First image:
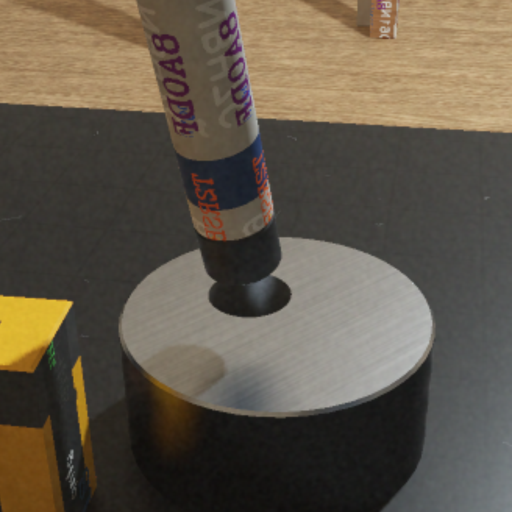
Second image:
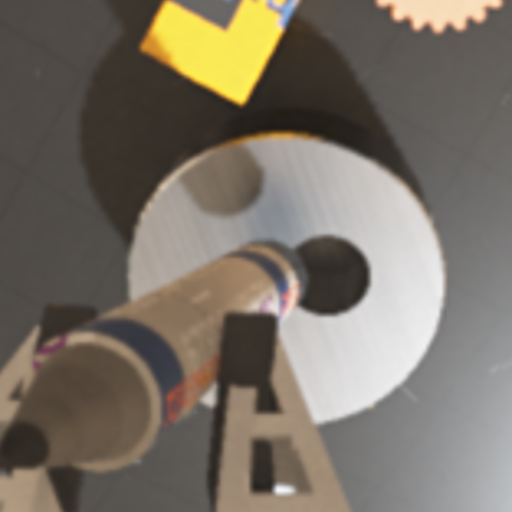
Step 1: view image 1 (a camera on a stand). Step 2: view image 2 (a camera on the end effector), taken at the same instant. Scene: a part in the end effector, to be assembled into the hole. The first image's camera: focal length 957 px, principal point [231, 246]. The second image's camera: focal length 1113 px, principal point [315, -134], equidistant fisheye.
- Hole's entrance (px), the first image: [249, 294]
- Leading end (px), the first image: [243, 262]
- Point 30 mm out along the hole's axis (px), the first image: [247, 172]
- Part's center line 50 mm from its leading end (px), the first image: [195, 43]
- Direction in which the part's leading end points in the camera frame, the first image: [0.17, 0.75, 0.63]
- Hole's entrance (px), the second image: [327, 276]
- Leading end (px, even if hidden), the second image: [266, 278]
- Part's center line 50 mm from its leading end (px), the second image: [205, 322]
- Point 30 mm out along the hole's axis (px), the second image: [324, 329]
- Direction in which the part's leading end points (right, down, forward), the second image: [0.14, 0.23, 0.96]
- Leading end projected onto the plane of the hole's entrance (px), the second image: [271, 253]
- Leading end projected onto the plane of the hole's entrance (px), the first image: [245, 326]
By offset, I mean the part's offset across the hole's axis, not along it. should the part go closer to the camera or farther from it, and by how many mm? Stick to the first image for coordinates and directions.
farther from the camera, 12.5 mm
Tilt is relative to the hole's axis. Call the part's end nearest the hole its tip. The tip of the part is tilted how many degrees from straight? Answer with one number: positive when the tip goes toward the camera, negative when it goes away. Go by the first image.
-10.1°
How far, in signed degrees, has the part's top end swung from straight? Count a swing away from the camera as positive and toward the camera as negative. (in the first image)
-10.1°
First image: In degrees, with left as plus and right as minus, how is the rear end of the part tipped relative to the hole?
+8.5°
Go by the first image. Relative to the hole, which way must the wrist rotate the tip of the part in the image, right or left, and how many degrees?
Left, 8.5 degrees
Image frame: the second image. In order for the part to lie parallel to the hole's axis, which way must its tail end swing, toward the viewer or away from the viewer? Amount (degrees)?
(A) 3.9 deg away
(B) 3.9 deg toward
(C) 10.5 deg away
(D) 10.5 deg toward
C
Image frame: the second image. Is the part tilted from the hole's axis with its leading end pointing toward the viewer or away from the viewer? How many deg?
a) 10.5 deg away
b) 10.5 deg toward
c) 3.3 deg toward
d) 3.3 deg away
a
